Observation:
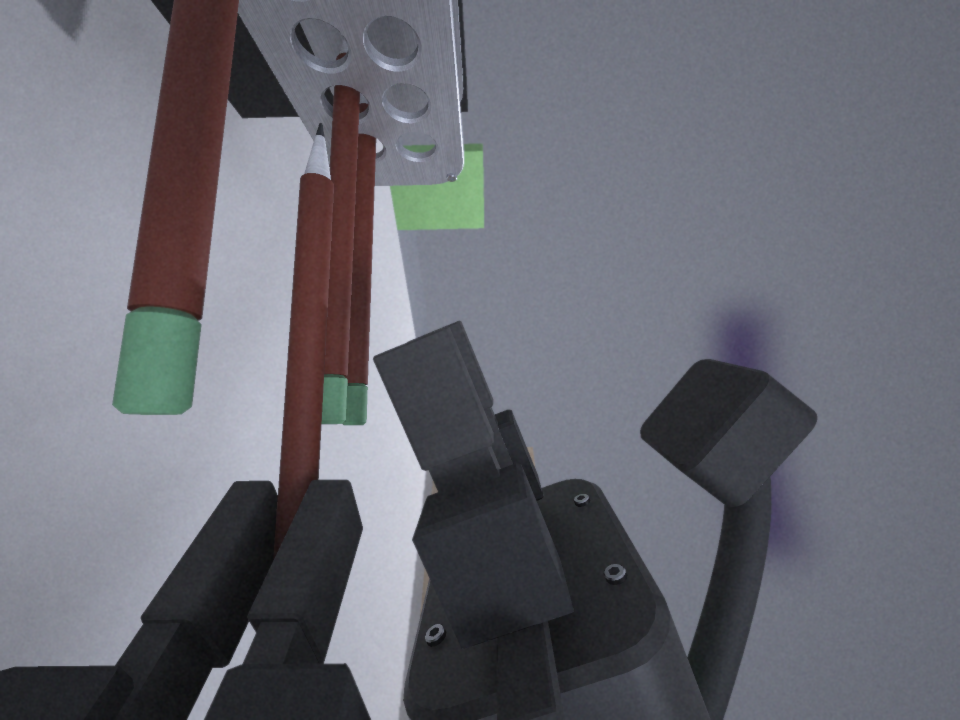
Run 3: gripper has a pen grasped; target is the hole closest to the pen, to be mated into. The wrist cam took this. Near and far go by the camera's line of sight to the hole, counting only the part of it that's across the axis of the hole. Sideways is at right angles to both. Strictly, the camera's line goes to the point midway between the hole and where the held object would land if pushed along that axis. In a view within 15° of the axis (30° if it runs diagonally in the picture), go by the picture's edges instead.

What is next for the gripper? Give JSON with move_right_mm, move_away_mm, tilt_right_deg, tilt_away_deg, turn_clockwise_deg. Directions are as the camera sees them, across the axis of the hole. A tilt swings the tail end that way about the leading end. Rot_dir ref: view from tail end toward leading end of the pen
{"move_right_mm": -1.0, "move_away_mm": 1.0, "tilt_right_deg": 0, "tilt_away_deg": 0, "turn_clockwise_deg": 0}
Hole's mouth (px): (321, 47)
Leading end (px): (320, 123)
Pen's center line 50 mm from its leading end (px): (309, 310)
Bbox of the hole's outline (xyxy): [293, 21, 348, 70]
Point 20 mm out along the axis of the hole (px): (317, 112)
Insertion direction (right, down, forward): [-0.02, -0.98, 0.18]
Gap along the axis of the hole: 23.9 mm
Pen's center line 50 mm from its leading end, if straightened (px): (308, 310)
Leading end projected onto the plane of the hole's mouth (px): (325, 46)
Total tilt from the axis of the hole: 0.1°
